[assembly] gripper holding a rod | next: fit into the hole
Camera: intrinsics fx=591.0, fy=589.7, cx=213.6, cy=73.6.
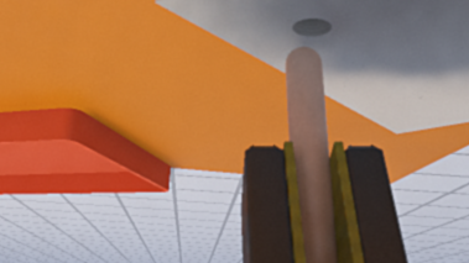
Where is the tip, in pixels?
(302, 48)
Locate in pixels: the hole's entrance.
(311, 27)
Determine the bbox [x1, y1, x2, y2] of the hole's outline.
[292, 18, 331, 36]
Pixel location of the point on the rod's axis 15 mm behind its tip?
(309, 162)
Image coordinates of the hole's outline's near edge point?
(312, 18)
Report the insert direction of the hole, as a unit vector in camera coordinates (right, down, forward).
[0.06, -0.92, 0.38]
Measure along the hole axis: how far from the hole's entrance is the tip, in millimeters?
1.4 mm
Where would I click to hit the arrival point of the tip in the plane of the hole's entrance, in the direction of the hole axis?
(302, 38)
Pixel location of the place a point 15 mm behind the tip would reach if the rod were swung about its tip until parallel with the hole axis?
(302, 162)
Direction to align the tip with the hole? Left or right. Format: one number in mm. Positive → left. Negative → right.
-1.2
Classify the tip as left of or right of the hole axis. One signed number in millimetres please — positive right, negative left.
-1.2
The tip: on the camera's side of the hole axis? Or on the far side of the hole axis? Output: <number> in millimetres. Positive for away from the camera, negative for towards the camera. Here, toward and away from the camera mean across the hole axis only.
3.0
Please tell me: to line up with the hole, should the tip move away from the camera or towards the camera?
towards
